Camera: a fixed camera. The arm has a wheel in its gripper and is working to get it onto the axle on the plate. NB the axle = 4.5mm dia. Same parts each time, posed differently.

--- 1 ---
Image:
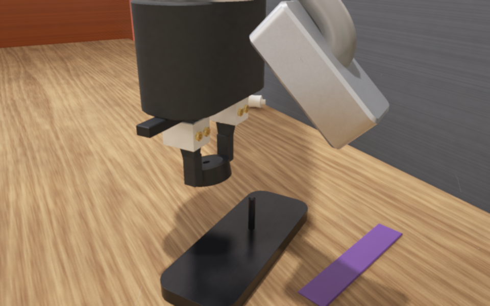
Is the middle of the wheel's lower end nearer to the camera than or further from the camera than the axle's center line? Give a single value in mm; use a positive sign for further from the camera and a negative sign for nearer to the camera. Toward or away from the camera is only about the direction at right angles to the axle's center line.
21

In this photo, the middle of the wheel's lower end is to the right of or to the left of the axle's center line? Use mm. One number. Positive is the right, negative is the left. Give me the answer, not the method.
-28
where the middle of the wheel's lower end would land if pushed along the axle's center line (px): [209, 182]
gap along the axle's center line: 3 mm

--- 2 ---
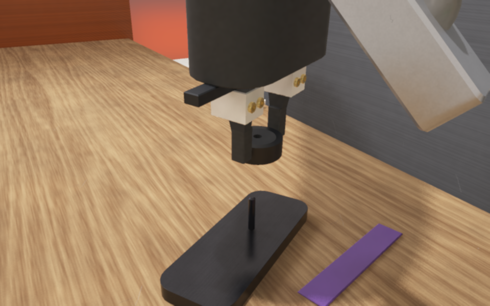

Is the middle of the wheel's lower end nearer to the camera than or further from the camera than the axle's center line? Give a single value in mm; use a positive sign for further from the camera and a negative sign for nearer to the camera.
3

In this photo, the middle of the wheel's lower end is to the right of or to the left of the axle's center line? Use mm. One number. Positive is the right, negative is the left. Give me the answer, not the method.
3
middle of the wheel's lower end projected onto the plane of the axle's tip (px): [256, 194]
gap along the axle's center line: 29 mm

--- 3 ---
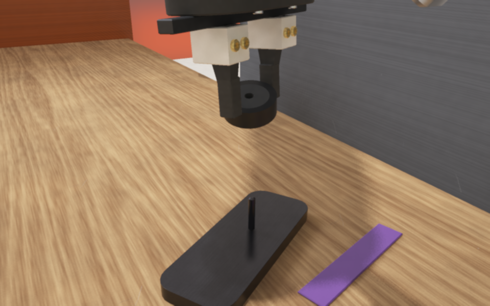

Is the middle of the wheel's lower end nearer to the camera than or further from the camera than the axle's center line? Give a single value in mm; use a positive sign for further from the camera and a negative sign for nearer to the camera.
-4

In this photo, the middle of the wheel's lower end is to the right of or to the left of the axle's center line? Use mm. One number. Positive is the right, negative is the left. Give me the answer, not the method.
-2
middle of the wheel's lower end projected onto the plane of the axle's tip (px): [248, 199]
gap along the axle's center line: 58 mm

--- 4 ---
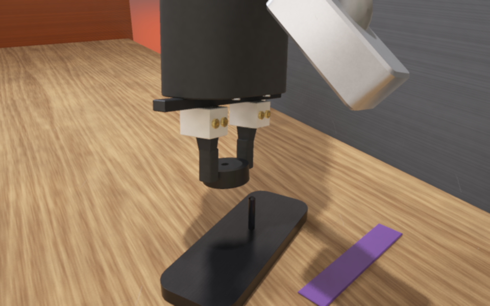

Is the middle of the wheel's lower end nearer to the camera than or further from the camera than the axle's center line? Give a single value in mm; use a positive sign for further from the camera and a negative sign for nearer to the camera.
12

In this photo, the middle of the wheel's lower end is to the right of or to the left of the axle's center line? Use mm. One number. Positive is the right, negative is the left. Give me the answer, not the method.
-17
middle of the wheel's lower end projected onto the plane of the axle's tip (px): [226, 188]
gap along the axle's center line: 5 mm

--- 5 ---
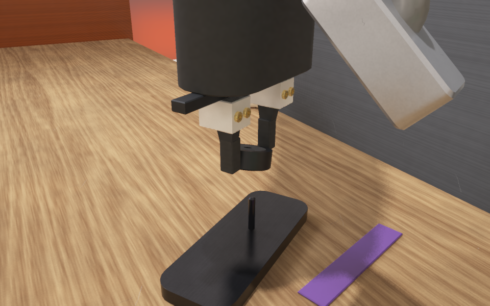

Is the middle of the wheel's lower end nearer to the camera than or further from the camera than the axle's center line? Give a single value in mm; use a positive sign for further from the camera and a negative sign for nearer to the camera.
3

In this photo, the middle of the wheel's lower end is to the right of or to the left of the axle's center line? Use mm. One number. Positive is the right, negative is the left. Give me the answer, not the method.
-4
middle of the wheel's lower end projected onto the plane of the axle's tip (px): [245, 194]
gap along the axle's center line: 21 mm

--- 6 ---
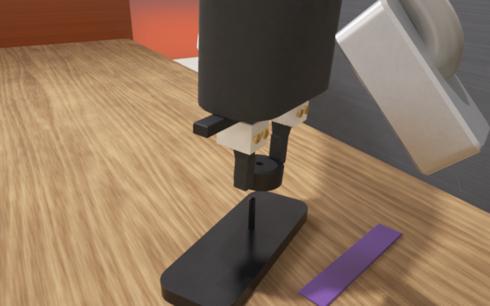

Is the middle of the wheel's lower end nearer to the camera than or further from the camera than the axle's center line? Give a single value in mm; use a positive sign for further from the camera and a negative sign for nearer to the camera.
2

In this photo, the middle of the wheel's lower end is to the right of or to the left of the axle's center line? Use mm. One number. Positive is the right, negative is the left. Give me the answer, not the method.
3
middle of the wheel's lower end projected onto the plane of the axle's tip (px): [257, 195]
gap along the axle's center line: 11 mm

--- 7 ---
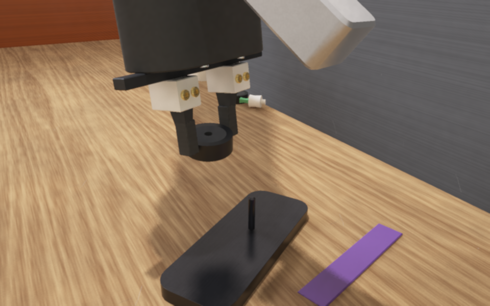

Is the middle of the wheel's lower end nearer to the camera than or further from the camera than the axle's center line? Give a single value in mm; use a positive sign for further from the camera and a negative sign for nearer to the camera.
14

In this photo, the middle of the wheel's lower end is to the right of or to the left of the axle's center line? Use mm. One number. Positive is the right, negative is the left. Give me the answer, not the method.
-27
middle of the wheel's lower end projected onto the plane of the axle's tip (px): [210, 186]
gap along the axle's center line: 27 mm

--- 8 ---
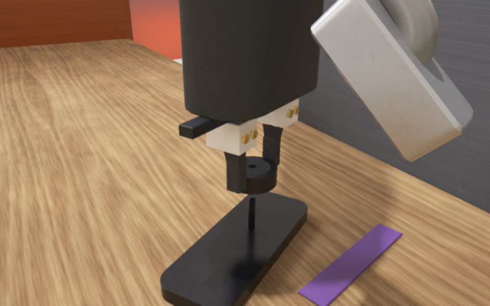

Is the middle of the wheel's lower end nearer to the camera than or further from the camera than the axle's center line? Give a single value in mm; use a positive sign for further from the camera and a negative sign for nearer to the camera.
0

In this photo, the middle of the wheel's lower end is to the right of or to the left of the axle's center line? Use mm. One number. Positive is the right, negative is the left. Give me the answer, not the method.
0
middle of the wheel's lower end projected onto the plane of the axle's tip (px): [251, 197]
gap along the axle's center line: 10 mm
